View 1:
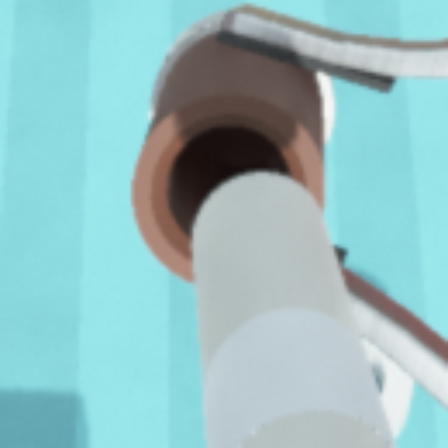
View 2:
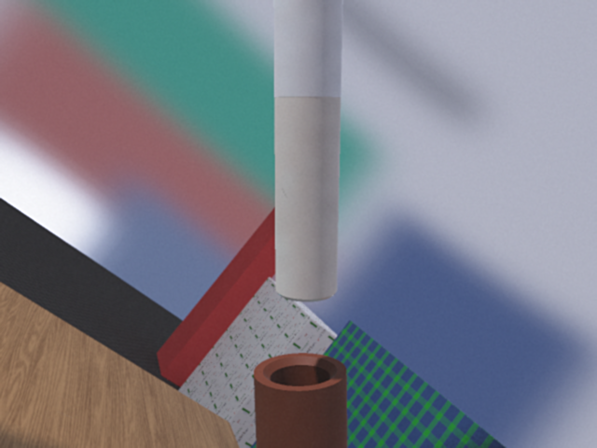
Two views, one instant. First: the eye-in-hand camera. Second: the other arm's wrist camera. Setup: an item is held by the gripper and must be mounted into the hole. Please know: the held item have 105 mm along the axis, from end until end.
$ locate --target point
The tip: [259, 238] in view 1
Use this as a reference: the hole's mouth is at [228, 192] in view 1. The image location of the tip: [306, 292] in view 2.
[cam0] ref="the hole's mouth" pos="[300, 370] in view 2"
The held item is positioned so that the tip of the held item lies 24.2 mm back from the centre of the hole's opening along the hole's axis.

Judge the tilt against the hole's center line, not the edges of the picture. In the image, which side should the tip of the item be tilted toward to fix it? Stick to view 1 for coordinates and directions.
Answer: Right
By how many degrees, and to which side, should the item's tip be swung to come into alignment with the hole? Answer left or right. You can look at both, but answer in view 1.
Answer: 5 degrees, right
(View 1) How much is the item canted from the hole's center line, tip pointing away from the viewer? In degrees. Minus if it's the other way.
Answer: 1
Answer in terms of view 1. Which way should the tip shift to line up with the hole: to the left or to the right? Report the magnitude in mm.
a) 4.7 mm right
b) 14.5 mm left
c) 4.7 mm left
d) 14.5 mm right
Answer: c
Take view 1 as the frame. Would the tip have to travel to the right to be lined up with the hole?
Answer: No
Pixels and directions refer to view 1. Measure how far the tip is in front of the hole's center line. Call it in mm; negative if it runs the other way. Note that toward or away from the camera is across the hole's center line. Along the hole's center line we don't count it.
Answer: 1.5
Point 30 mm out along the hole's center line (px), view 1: [218, 260]
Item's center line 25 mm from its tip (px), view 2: [307, 202]
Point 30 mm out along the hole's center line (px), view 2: [297, 268]
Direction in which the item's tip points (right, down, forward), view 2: [0.00, 0.98, 0.21]
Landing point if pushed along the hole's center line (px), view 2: [308, 376]
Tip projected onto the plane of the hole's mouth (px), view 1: [264, 185]
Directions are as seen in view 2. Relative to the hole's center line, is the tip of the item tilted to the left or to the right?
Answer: Left
